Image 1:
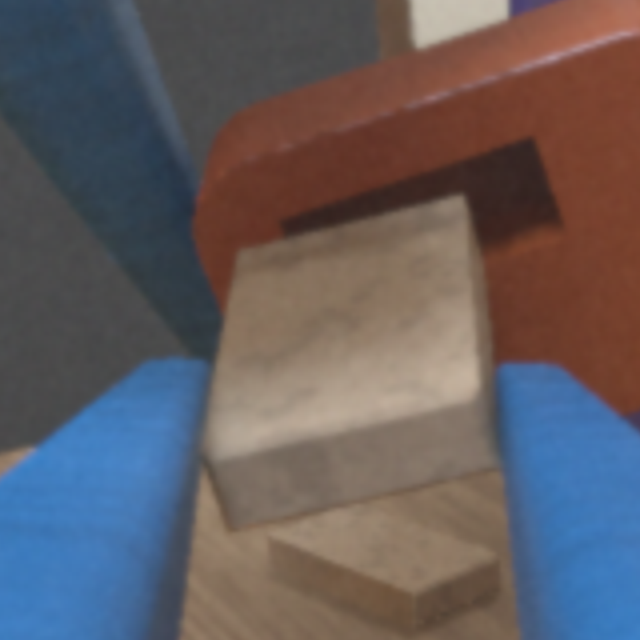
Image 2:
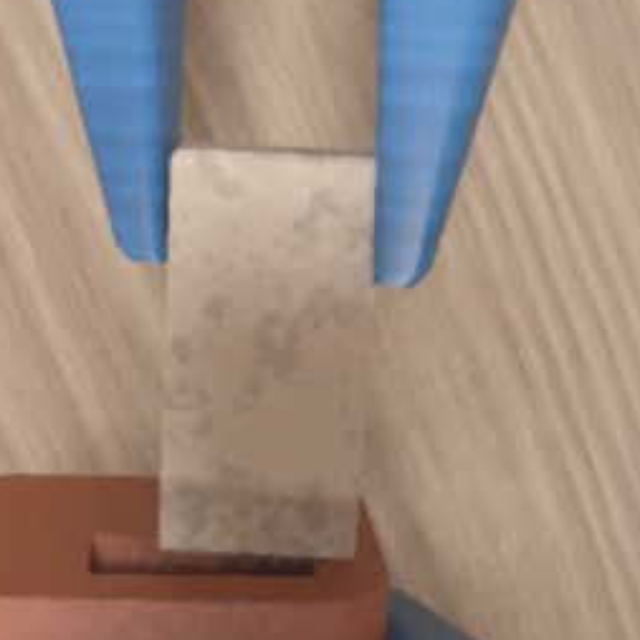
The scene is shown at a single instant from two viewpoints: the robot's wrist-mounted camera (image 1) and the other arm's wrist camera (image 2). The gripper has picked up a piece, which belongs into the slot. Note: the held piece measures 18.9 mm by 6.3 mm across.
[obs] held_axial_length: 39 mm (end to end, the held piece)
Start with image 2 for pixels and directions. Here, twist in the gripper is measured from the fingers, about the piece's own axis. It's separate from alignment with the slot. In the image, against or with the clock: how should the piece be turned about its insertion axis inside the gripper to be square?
with the clock
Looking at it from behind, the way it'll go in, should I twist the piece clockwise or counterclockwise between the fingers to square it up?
clockwise
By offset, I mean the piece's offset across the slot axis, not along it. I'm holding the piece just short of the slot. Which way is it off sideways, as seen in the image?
Right.
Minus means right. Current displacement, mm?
-5 mm
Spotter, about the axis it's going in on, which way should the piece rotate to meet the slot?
Counterclockwise
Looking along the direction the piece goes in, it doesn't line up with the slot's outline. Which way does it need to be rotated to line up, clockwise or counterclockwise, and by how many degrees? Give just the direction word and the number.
counterclockwise 4
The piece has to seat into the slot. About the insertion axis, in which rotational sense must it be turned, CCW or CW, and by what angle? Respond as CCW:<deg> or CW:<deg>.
CCW:4
